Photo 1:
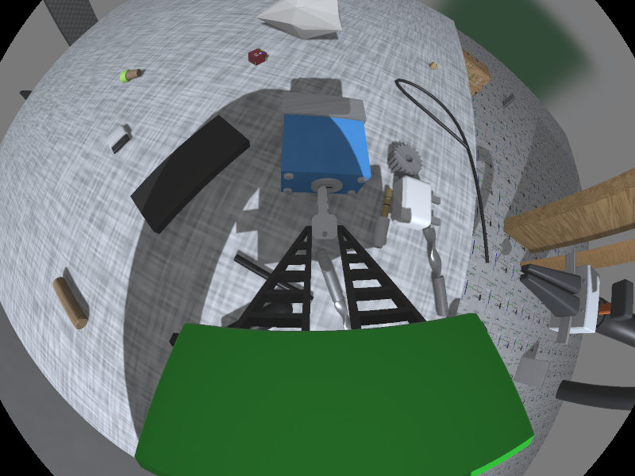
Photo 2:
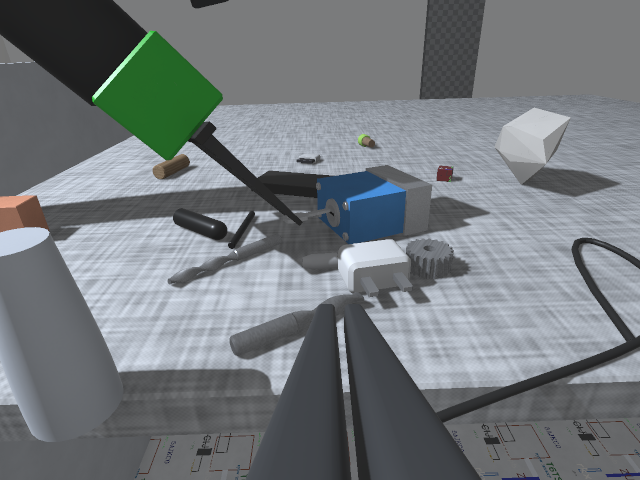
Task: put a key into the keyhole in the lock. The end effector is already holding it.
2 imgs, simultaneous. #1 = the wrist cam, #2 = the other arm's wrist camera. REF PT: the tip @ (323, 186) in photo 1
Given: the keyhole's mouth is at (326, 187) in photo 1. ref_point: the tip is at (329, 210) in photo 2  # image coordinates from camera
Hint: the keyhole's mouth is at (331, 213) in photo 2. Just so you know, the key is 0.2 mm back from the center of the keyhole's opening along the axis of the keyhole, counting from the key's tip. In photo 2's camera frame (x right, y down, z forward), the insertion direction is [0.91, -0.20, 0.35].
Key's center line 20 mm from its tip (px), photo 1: (324, 211)
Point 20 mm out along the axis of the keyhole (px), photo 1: (327, 211)
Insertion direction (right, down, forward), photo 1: [-0.03, -0.98, 0.20]
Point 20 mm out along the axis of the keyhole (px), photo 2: (309, 217)
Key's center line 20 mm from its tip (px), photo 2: (308, 214)
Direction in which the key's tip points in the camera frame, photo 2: [0.91, -0.23, 0.34]
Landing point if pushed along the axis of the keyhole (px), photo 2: (330, 210)
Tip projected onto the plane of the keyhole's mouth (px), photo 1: (323, 186)
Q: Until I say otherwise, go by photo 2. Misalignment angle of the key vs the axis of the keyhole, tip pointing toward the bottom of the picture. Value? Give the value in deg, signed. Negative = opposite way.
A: -2
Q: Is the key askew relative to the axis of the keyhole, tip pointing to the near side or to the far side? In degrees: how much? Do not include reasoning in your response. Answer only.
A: 1° to the near side
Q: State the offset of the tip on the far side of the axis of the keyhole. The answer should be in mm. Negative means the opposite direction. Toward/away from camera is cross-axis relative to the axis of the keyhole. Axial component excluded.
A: 1.9
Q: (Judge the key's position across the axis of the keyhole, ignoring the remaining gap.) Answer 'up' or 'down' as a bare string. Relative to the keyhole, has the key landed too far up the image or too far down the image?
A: up
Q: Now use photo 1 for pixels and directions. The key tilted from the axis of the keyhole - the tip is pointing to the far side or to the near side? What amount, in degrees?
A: 2° to the near side
